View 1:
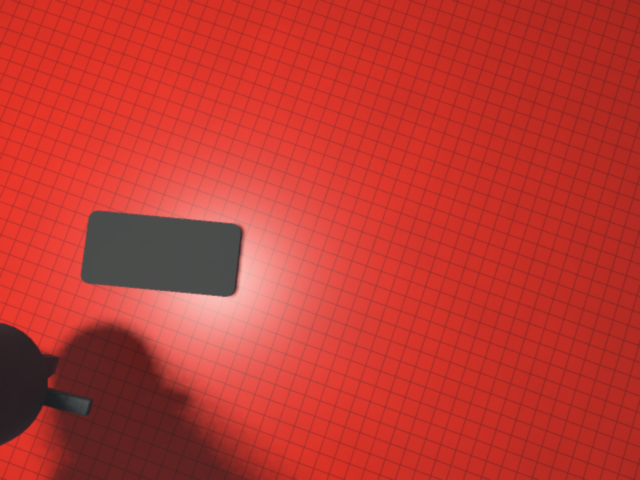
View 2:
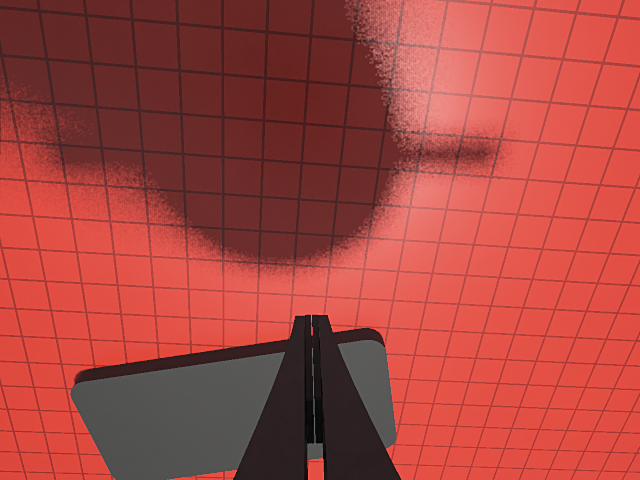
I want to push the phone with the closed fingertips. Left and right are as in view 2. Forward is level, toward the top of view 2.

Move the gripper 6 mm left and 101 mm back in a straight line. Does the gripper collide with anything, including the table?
No
